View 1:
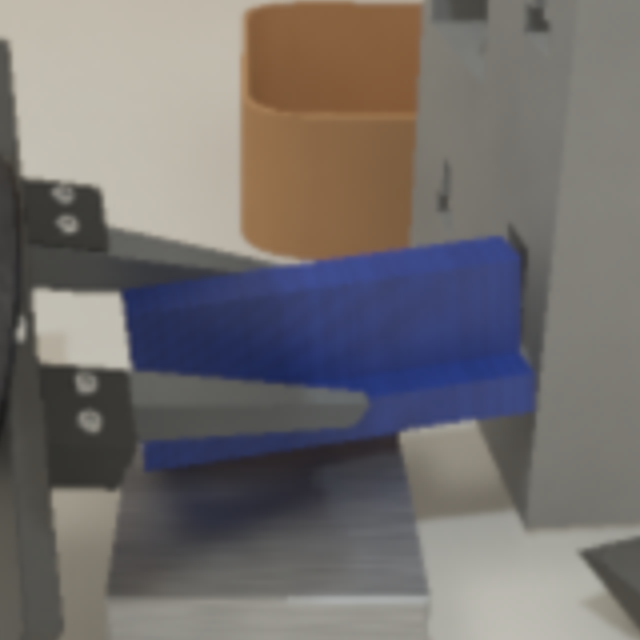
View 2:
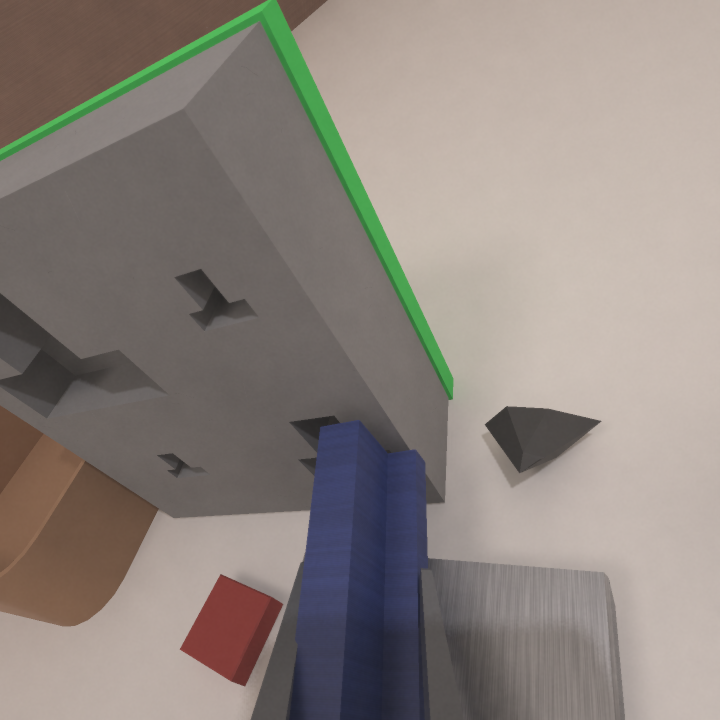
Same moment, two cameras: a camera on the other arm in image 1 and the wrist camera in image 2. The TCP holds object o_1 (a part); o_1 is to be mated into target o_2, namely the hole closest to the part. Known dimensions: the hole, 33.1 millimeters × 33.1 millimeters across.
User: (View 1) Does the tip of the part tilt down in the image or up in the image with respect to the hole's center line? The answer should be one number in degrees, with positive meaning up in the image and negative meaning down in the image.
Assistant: 6
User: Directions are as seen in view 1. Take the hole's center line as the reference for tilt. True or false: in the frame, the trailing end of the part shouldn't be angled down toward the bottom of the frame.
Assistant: True
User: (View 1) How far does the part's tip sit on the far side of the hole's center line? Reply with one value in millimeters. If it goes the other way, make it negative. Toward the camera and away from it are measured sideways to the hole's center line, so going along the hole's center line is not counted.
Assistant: -12.3
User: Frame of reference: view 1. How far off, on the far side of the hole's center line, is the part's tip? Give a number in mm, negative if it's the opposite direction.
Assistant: -12.3
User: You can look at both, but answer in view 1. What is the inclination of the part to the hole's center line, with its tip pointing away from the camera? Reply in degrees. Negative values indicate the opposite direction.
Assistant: 1
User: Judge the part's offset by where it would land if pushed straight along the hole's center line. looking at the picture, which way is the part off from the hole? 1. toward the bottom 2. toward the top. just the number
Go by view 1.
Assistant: 1
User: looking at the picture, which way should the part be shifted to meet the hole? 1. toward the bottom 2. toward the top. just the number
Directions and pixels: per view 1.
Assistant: 2
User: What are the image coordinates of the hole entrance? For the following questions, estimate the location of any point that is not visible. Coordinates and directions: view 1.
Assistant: (512, 306)
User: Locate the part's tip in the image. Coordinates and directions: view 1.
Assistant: (510, 312)
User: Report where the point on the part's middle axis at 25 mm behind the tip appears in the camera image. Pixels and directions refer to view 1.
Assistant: (391, 330)
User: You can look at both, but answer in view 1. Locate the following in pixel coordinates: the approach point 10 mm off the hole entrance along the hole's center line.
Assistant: (466, 308)
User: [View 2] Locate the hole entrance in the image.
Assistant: (335, 448)
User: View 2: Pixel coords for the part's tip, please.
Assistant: (361, 447)
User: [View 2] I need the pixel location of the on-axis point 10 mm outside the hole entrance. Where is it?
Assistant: (330, 476)
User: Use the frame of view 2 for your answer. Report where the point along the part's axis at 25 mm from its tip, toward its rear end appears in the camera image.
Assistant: (356, 532)
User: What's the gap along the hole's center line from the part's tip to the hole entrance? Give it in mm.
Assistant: 3.8 mm
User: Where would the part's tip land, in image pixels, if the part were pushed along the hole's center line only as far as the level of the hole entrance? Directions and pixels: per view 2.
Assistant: (363, 436)
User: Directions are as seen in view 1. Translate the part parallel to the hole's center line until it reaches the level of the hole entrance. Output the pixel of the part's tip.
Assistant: (528, 311)
